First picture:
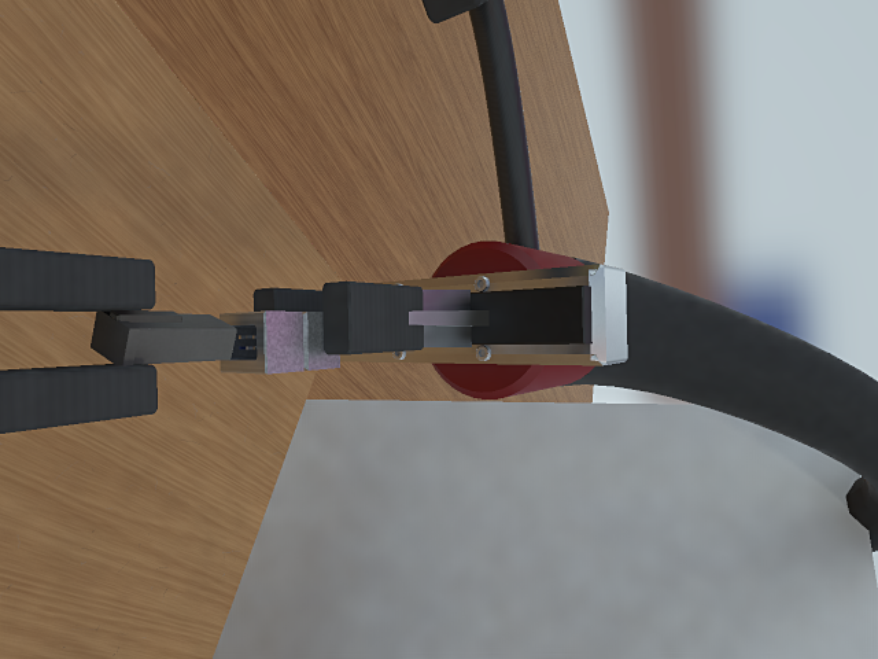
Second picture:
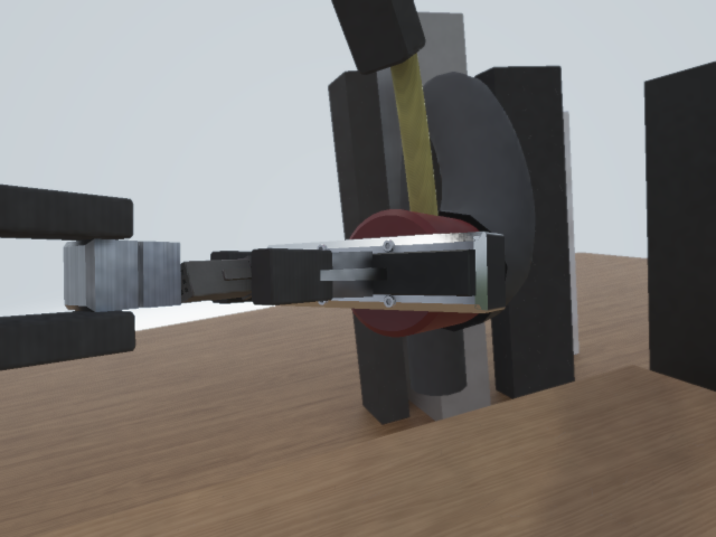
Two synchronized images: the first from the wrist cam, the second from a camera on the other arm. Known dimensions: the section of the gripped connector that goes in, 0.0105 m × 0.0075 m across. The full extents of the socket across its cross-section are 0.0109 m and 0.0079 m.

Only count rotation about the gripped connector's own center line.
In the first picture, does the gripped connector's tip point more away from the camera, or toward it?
away
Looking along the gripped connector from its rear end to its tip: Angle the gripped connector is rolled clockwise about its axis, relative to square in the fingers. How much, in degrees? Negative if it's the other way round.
20
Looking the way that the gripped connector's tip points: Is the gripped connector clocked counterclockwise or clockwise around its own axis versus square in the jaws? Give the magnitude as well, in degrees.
clockwise, 20°
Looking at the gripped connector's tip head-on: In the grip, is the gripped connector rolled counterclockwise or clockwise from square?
counterclockwise
